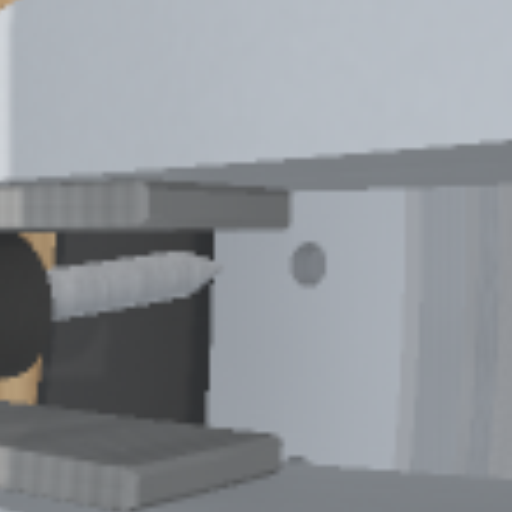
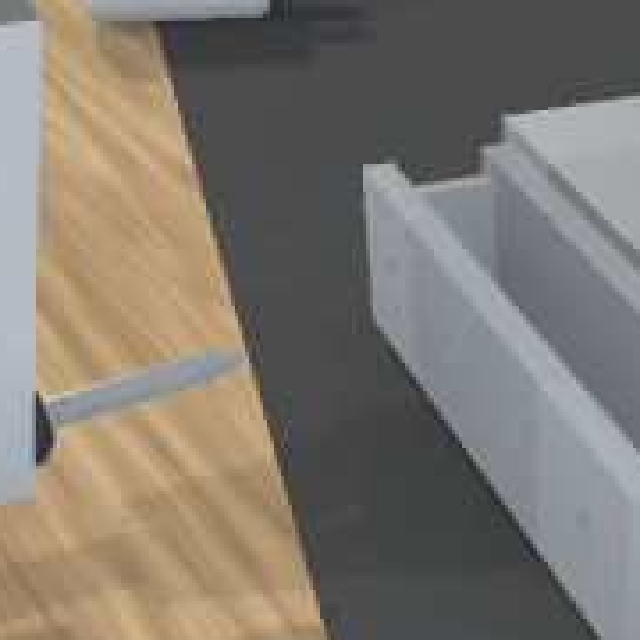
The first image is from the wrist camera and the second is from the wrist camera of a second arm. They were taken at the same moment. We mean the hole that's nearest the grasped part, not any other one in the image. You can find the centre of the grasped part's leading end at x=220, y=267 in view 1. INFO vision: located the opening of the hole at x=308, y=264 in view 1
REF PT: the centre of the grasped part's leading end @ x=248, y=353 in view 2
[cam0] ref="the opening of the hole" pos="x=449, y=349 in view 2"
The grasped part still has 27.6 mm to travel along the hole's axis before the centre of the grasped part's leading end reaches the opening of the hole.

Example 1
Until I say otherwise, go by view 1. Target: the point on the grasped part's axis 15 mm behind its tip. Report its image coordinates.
x=117, y=284

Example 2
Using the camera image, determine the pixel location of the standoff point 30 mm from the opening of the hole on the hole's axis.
x=158, y=266

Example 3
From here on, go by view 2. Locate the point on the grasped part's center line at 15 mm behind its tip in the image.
x=137, y=386

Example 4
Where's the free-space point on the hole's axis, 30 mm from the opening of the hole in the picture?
x=235, y=393

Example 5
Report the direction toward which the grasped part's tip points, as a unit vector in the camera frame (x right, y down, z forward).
[0.87, -0.35, 0.36]

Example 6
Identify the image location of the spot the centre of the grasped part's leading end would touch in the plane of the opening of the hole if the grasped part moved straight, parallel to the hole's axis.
x=447, y=314

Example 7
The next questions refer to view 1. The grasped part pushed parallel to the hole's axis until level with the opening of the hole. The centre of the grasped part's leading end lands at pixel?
x=350, y=264

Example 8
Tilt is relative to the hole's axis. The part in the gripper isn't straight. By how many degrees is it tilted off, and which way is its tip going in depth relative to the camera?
3.4°, tip toward the camera

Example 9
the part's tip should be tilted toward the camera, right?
no

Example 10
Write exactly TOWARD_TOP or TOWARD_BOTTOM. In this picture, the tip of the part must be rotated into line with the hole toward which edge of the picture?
TOWARD_BOTTOM

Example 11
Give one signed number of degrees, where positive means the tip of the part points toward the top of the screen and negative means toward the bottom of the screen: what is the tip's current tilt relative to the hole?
5.1

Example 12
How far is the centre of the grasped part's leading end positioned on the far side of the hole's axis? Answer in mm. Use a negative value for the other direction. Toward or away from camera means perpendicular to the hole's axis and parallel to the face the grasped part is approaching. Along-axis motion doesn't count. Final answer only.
-5.4
